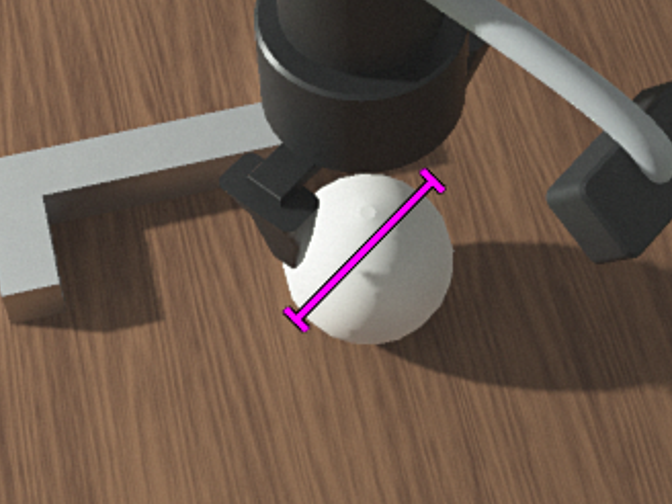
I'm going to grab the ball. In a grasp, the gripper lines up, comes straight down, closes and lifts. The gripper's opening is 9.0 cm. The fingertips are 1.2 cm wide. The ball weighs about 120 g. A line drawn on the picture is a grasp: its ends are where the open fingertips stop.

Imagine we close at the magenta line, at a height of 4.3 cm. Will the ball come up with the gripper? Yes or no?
Yes
